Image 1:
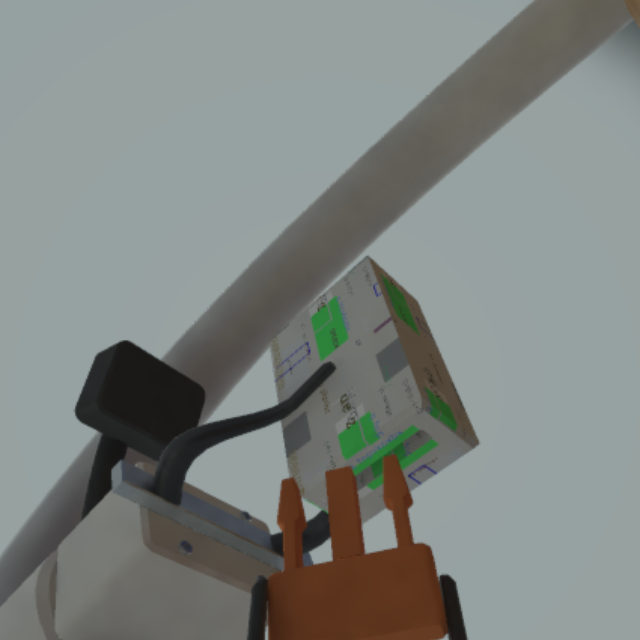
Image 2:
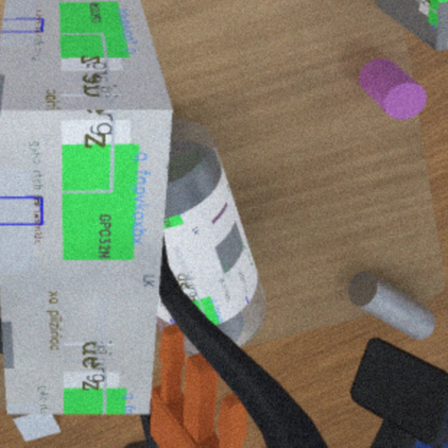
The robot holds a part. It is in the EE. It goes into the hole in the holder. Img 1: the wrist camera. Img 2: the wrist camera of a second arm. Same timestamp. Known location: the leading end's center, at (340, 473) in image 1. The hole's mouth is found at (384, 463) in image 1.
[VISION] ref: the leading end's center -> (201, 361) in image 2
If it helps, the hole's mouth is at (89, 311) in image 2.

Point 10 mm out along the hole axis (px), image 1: (392, 490)
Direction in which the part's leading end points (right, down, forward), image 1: [-0.07, -0.70, 0.71]
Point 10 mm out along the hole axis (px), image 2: (88, 340)
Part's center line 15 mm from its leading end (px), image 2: (199, 405)
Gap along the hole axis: 22.8 mm
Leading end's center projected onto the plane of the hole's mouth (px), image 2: (209, 297)
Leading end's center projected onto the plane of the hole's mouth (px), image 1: (325, 407)
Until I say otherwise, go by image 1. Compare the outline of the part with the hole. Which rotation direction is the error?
Clockwise
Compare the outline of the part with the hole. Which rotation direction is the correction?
Counterclockwise
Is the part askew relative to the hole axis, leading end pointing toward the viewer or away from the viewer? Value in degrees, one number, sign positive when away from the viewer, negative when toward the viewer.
-2
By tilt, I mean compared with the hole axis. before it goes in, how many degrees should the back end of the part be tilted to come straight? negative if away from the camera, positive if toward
+2°
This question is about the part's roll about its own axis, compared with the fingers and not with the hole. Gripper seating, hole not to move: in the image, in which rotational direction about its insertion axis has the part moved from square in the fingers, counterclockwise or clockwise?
Counterclockwise
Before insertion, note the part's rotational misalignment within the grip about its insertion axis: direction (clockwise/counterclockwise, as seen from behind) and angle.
Counterclockwise, 14°
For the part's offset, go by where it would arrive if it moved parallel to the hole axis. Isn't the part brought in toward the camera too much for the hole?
Yes
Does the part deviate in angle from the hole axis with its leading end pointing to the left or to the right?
Right
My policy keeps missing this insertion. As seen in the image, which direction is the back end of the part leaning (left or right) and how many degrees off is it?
Left, 5 degrees
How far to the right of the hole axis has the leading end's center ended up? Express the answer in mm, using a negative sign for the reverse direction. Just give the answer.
-11.7
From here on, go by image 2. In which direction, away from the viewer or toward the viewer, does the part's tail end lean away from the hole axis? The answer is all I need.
Toward
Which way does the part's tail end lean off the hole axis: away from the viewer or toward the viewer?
Toward
